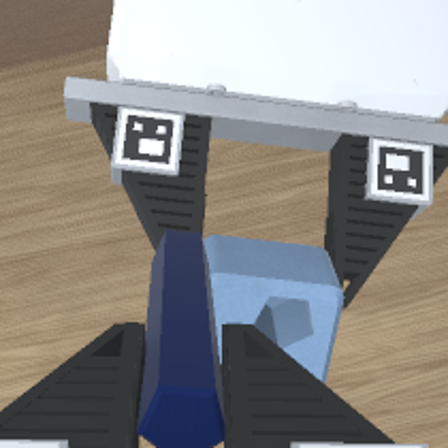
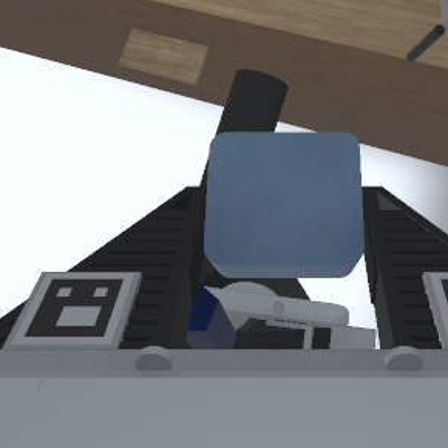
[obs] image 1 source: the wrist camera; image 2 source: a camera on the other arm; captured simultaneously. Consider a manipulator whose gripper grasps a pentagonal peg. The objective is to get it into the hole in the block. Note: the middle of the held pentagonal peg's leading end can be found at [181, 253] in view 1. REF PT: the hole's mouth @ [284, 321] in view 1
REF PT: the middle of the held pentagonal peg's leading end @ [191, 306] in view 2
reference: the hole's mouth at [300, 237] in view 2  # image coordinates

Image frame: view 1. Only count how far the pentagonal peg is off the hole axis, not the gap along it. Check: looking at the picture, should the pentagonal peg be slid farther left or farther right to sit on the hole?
Farther right
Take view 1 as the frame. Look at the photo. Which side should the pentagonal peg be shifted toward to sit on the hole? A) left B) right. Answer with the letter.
B
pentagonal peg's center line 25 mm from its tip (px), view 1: [181, 296]
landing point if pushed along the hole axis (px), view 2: [189, 305]
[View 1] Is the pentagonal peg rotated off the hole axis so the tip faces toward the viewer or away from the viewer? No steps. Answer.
away
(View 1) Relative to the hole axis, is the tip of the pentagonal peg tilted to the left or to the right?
left
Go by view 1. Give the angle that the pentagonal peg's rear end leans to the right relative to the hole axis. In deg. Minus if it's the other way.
1.5
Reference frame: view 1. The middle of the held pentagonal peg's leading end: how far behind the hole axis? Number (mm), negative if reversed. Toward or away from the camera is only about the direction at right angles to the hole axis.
-21.7
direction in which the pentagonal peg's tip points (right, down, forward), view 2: [0.00, -0.49, -0.87]
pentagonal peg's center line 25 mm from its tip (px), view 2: [205, 324]
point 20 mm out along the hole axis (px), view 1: [294, 370]
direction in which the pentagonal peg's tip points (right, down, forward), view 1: [-0.02, -0.28, 0.96]
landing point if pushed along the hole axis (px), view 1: [181, 246]
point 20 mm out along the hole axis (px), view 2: [299, 251]
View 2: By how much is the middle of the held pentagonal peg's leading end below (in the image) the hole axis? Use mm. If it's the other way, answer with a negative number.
15.9
